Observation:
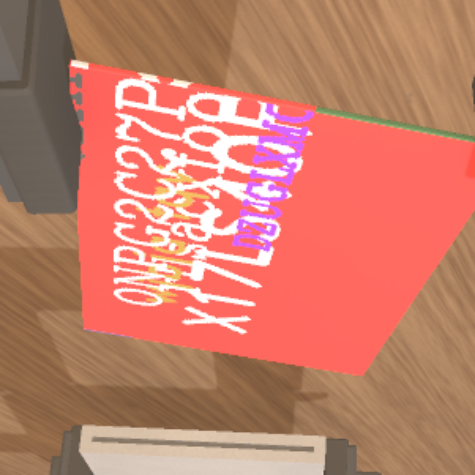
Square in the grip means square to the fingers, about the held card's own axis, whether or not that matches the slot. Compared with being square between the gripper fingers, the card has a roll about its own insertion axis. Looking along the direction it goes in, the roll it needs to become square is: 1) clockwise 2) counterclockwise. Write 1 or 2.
2
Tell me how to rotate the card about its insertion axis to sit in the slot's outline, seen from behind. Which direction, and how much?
Counterclockwise, 4 degrees
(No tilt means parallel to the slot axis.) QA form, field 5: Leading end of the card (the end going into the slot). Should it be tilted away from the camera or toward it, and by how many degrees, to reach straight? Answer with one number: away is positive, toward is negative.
-2°
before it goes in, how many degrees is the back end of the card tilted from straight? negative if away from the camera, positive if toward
+2°
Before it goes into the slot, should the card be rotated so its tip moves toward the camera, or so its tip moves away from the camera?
It should be rotated so its tip moves toward the camera.
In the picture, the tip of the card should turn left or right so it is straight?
right
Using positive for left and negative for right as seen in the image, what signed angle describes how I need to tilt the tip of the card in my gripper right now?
-8°
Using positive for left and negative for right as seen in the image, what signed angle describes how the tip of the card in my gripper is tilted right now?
8°
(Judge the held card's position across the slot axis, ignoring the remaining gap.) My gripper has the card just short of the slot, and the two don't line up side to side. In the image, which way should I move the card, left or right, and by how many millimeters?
Left, 8.3 mm
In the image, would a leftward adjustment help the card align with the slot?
Yes
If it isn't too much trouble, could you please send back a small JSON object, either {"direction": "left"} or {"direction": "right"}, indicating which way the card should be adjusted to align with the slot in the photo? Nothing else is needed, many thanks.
{"direction": "left"}
